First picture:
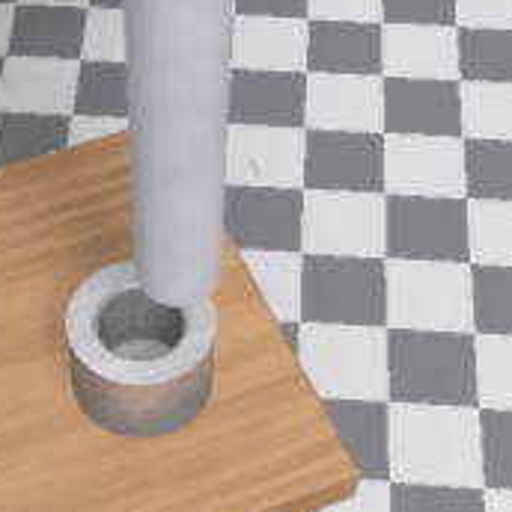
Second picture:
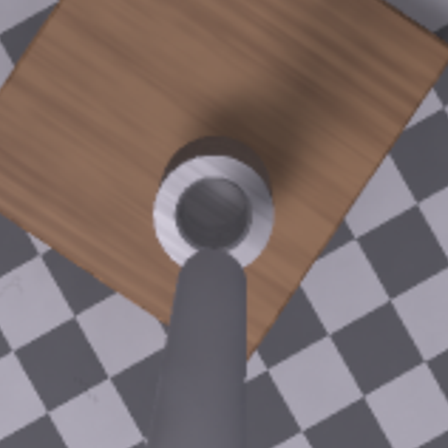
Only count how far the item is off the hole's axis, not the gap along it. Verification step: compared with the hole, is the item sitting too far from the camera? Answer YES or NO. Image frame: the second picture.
YES
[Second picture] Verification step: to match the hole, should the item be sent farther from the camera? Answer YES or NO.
NO
